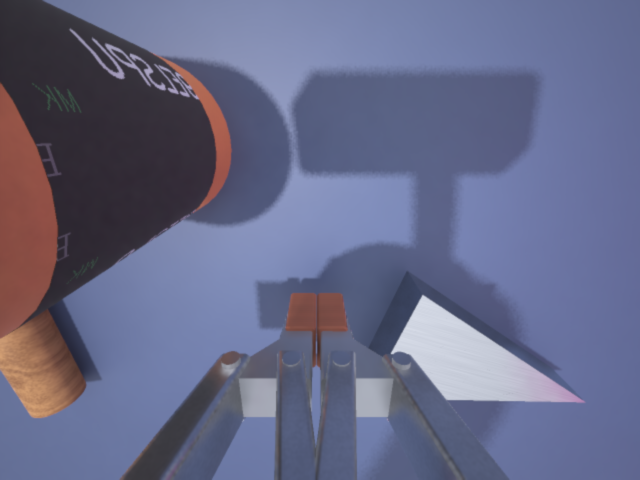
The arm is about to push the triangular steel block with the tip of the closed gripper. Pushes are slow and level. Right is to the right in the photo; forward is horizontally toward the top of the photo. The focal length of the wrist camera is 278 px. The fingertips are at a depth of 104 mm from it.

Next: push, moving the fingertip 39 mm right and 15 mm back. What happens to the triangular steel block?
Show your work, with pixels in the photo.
The push goes from (316, 311) to (417, 343).
In the photo, it goes mostly right.
The center of mass is at (450, 351). Projected to the push's height, it's at (453, 357).
The push's line passes through the center of mass.
Pushing right, through the center of mass, slides it with almost no turn.
Answer: It slides along with almost no turn.
